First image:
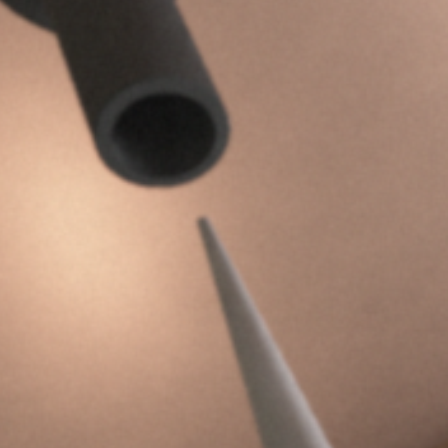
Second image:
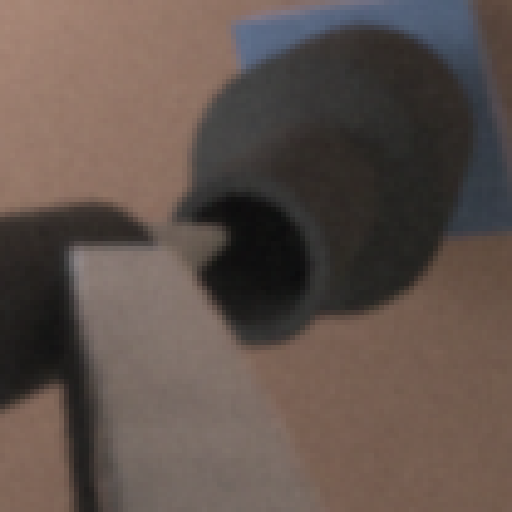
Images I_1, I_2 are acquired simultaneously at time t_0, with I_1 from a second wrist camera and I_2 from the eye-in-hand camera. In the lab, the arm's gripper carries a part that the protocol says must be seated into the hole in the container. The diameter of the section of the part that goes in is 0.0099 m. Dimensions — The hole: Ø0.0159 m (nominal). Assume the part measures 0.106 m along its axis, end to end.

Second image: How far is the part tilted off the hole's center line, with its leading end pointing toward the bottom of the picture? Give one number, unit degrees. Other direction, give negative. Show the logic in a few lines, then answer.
Leading end at [217, 237]
50 mm back along its center line: [90, 277]
If it were straight, that would be at [88, 358]
The difference has a component of 79.9 px toward the top of the picture
At about 12.51 px/mm, that's 79.9 / 12.51 = 6.4 mm
Its back end leans asin(6.4 / 50) = 7° that way, so its leading end points toward the bottom of the picture
So: 7

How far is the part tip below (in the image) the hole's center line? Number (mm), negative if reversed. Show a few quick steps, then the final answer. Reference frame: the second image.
Leading end at [217, 237], hole at [245, 258]
Gap along the axis ≈ 13.3 mm
Pushed straight in, it lands at [240, 215]
Its miss has a component of 42.8 px toward the top of the picture
Scale that way ≈ 8.41 px/mm
Offset = 42.8 / 8.41 = 5.1 mm
So: -5.1

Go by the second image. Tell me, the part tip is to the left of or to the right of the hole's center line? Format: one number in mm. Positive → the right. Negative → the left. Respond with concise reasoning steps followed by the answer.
Leading end at [217, 237], hole at [245, 258]
Gap along the axis ≈ 13.3 mm
Pushed straight in, it lands at [240, 215]
Its miss has a component of 4.0 px to the left
Scale that way ≈ 8.13 px/mm
Offset = 4.0 / 8.13 = 0.5 mm
So: -0.5
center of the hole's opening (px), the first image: [165, 137]
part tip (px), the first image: [202, 220]
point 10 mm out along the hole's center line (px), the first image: [183, 182]
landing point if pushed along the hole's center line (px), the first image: [178, 161]

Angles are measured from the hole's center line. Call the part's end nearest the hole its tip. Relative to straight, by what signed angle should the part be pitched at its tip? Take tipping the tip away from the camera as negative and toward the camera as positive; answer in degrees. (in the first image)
-7°

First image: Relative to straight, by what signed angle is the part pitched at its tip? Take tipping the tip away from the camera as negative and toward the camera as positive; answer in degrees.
+7°
